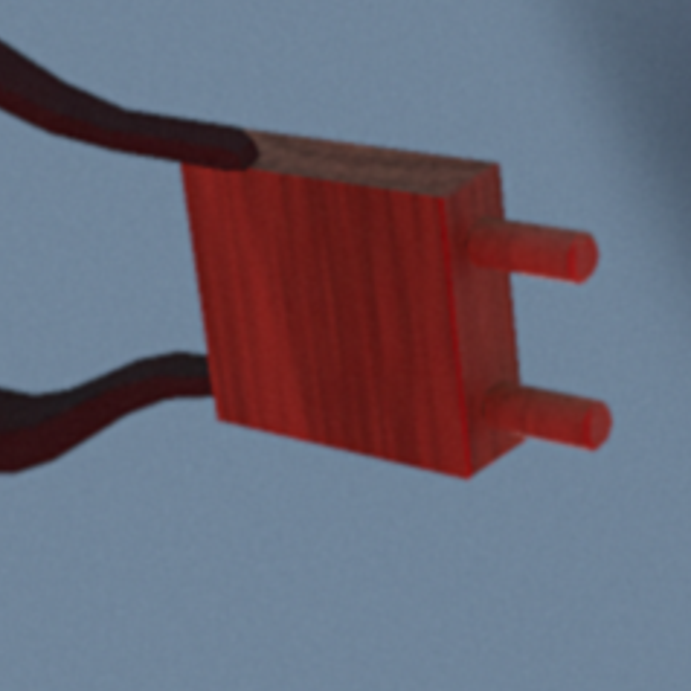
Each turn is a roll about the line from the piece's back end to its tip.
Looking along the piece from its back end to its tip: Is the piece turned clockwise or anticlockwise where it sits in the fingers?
anticlockwise

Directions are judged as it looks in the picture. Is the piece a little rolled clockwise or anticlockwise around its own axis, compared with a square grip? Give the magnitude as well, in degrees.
clockwise, 18°

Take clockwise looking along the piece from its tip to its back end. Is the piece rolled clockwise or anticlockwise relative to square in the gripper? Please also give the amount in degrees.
clockwise, 18°

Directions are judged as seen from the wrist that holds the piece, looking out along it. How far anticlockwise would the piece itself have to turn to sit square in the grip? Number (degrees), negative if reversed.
-18
